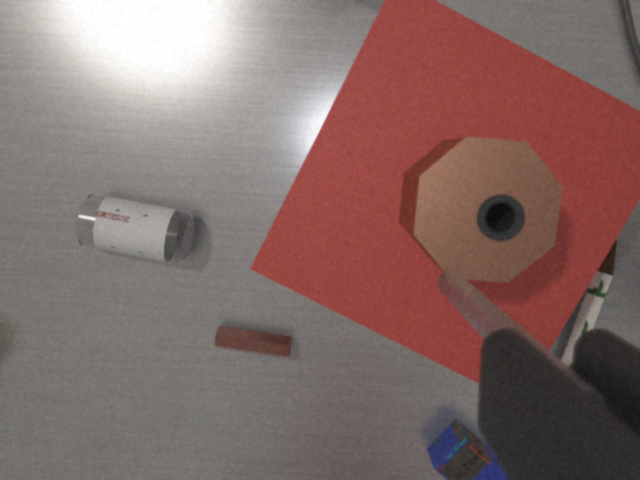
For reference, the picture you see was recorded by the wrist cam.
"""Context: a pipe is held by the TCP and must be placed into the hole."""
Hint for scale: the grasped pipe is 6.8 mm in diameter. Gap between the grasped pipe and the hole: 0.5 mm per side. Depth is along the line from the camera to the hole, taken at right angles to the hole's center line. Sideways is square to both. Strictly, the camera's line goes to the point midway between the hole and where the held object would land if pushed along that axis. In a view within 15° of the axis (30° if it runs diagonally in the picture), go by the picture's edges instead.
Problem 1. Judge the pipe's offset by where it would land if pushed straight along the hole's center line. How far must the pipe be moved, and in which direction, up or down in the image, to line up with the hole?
22.0 mm up
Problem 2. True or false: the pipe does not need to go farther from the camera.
False
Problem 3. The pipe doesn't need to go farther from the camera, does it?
Yes, it does.
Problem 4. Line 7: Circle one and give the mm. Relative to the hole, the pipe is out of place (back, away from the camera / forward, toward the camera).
Forward, toward the camera, 2.2 mm
